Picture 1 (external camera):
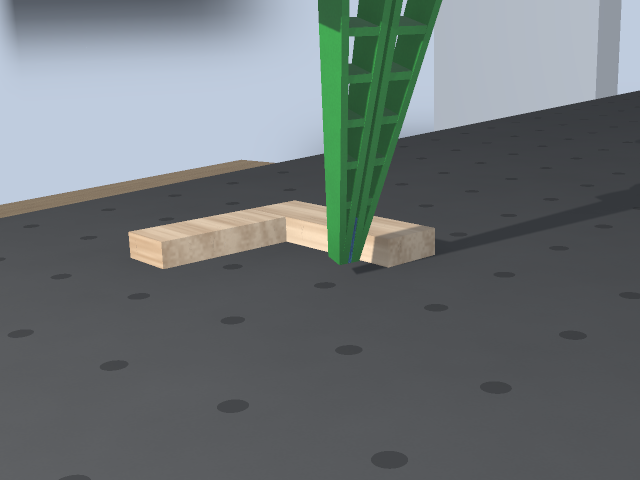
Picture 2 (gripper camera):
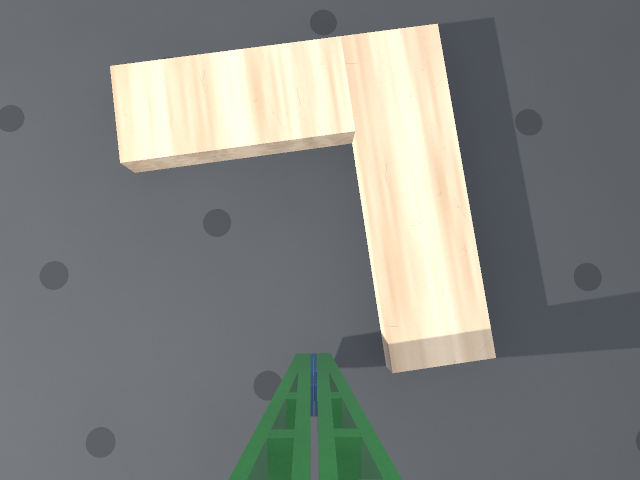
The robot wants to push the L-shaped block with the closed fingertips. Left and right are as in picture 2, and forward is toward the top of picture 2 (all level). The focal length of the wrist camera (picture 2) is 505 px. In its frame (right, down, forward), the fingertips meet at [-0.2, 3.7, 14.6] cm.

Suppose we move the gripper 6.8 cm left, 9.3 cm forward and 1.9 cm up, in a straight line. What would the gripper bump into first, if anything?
Nothing

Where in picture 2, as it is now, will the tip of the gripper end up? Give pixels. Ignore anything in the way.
[58, 23]
